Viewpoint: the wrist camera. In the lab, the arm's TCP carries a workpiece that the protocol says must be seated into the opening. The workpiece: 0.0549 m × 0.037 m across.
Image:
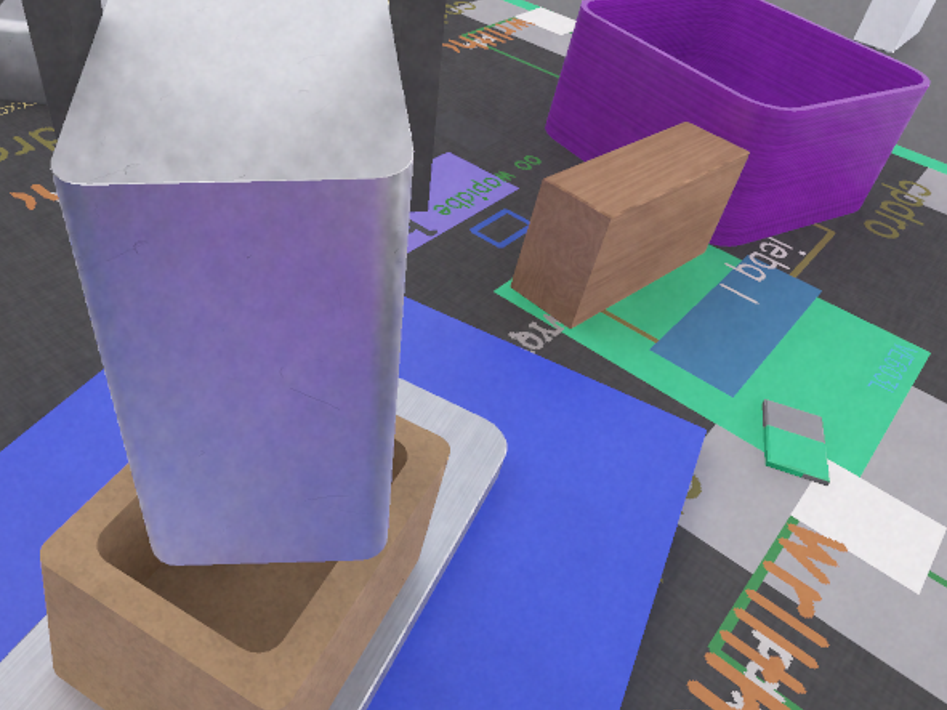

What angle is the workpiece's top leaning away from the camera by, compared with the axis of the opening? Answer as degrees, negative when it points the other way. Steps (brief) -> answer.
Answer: Bottom at (272, 420)
50 mm back along its center line: (254, 192)
If it were straight, that would be at (301, 175)
The difference has a component of 19.0 px nearer to the camera
At about 3.7 px/mm, that's 19.0 / 3.7 = 5.1 mm
Its top leans asin(5.1 / 50) = 6° that way, so its bottom points further from the camera
So: -6

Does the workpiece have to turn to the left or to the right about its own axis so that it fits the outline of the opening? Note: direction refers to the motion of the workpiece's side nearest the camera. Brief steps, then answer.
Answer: Across its bottom, its midline runs from (166, 422) to (377, 417)
Matched to the opening, that would run from (188, 379) to (365, 464)
So it's rolled about 32° to the right
So: left

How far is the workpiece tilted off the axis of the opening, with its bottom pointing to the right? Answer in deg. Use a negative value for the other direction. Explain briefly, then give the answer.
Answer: Bottom at (272, 420)
50 mm back along its center line: (254, 192)
If it were straight, that would be at (301, 175)
The difference has a component of 43.8 px to the left
At about 7.15 px/mm, that's 43.8 / 7.15 = 6.1 mm
Its top leans asin(6.1 / 50) = 7° that way, so its bottom points to the right
So: 7

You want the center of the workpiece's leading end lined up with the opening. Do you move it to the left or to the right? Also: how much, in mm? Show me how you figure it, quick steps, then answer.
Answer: Bottom at (272, 420), opening at (263, 494)
Gap along the axis ≈ 20.1 mm
Pushed straight in, it lands at (263, 494)
Its miss has a component of 0.1 px to the left
Scale that way ≈ 5.29 px/mm
Offset = 0.1 / 5.29 = 0.0 mm
So: 0.0 mm

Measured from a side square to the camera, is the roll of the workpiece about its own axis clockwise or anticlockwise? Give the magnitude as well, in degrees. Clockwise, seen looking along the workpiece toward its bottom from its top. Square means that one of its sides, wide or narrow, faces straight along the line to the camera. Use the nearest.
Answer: 5° clockwise
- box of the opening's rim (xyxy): [84, 371, 415, 664]
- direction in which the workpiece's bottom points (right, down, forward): [0.01, 0.74, 0.67]
